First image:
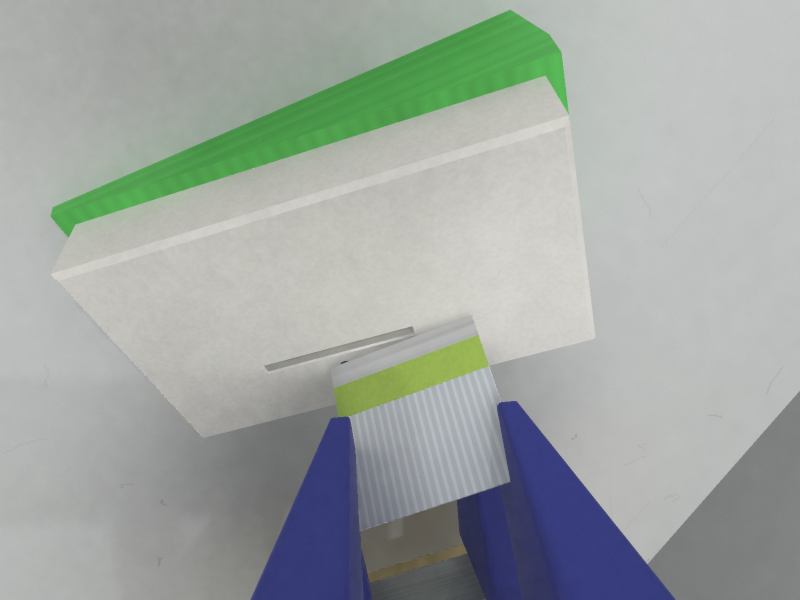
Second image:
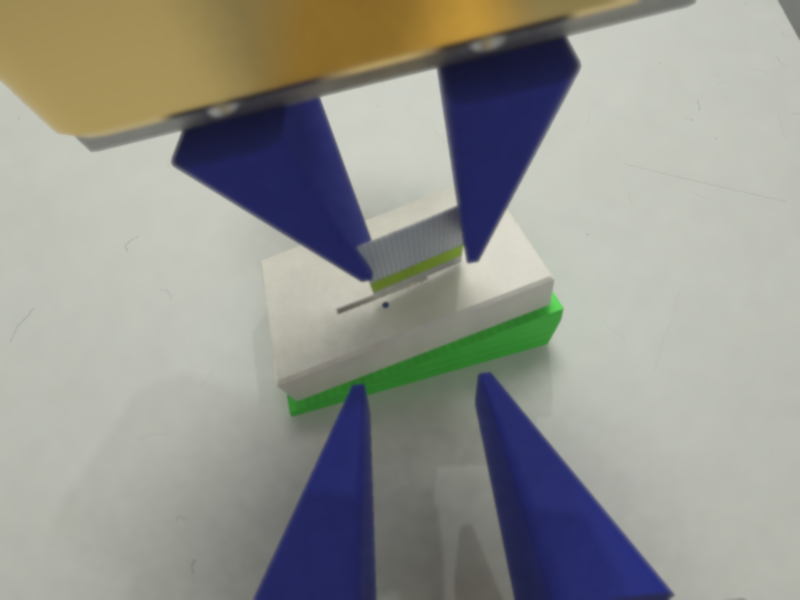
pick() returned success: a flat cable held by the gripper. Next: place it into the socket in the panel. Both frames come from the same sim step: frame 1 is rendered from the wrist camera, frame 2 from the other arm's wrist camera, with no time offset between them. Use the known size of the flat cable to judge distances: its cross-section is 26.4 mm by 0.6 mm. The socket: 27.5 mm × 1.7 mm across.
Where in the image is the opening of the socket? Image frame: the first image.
(338, 350)
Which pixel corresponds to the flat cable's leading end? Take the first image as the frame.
(400, 343)
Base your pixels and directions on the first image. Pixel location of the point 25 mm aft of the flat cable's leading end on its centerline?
(435, 482)
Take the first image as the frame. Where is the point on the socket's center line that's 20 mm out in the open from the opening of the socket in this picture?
(338, 447)
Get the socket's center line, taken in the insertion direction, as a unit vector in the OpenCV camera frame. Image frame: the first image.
[-0.08, -0.68, 0.73]
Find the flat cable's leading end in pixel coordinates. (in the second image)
(418, 279)
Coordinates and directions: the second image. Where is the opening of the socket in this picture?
(382, 294)
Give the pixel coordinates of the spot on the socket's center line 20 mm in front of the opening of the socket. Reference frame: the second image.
(361, 250)
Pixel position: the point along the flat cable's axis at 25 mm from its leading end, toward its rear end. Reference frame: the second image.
(413, 232)
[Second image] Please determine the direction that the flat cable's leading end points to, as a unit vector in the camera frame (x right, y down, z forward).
[0.07, 0.36, 0.93]
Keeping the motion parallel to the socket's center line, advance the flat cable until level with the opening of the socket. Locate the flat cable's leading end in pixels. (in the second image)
(419, 282)
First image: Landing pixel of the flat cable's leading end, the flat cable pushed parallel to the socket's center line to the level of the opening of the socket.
(399, 337)
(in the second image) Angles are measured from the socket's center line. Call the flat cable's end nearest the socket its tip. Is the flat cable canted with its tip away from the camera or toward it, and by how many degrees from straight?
Tip away from the camera, 13°
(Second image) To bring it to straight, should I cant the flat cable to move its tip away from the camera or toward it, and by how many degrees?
Tip toward the camera, 13°
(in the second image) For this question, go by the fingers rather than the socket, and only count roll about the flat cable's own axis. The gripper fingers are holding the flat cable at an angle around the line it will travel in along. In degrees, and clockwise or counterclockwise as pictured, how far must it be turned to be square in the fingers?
18 degrees, clockwise
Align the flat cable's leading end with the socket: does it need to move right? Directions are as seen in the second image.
No
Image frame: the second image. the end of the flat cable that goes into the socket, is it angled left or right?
left
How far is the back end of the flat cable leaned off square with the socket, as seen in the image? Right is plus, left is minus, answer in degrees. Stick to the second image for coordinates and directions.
4°
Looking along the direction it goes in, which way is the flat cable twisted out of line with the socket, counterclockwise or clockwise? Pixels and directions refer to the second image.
It's twisted 5° counterclockwise out of line.
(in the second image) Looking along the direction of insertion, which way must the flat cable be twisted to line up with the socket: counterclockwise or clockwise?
clockwise
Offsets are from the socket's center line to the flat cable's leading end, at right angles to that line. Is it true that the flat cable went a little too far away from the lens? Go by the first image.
No
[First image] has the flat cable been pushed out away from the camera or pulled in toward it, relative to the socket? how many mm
pulled in toward the camera, 2.5 mm
